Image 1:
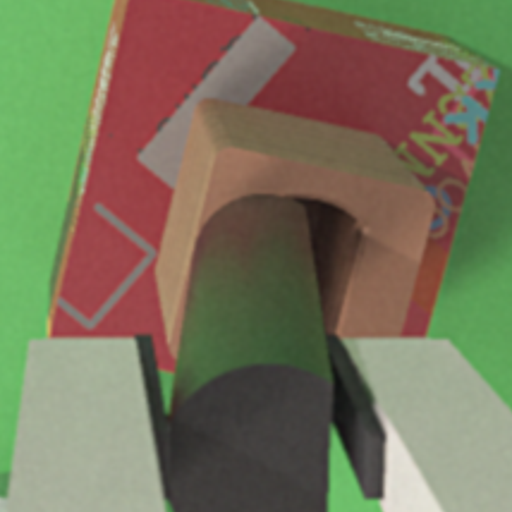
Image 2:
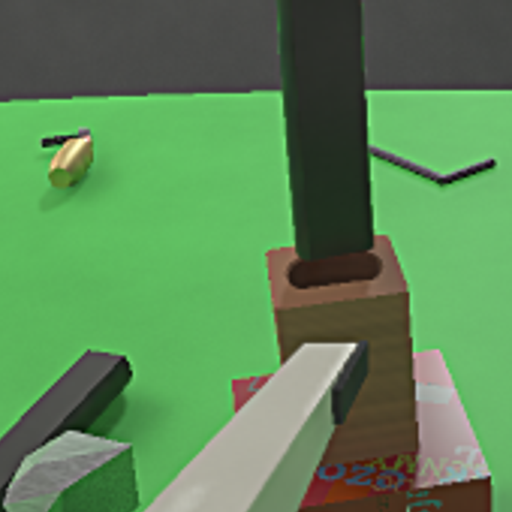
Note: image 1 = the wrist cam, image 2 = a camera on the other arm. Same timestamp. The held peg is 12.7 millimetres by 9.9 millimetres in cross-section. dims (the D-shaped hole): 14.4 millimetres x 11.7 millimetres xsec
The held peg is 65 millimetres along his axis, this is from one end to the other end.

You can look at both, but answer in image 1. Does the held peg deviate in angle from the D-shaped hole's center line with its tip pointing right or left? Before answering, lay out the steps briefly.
Tip at [262, 263]
50 mm back along its center line: [266, 404]
If it were straight, that would be at [332, 436]
The difference has a component of 66.5 px left
At about 15.19 px/mm, that's 66.5 / 15.19 = 4.4 mm
Its rear end leans asin(4.4 / 50) = 5° that way, so its tip points right
Final answer: right
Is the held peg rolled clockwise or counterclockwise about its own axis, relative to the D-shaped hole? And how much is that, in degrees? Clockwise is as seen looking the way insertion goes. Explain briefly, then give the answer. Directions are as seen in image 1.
Across its tip, its midline runs from [207, 262] to [318, 264]
Matched to the D-shaped hole, that would run from [208, 250] to [317, 276]
So it's rolled about 13° counterclockwise
Final answer: 13° counterclockwise
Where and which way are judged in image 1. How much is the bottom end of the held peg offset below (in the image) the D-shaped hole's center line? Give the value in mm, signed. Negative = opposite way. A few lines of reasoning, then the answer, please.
Tip at [262, 263], D-shaped hole at [300, 276]
Gap along the axis ≈ 1.7 mm
Pushed straight in, it lands at [261, 258]
Its miss has a component of 17.8 px up in the image
Scale that way ≈ 10.77 px/mm
Offset = 17.8 / 10.77 = 1.7 mm
Final answer: -1.7
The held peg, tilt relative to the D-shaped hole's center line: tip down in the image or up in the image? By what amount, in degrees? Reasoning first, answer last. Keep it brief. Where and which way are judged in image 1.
Tip at [262, 263]
50 mm back along its center line: [266, 404]
If it were straight, that would be at [332, 436]
The difference has a component of 30.8 px up in the image
At about 14.53 px/mm, that's 30.8 / 14.53 = 2.1 mm
Its rear end leans asin(2.1 / 50) = 2° that way, so its tip points down in the image
Final answer: 2° down
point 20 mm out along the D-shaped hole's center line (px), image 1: [328, 334]
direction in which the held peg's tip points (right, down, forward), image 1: [0.10, -0.17, 0.98]
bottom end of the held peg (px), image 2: [335, 247]
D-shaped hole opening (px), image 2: [333, 269]
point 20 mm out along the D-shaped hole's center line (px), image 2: [322, 148]
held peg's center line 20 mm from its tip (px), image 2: [326, 124]
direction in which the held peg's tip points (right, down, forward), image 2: [0.01, 0.92, 0.39]
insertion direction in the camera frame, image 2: [0.00, 0.88, 0.48]
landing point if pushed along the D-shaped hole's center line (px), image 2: [336, 257]
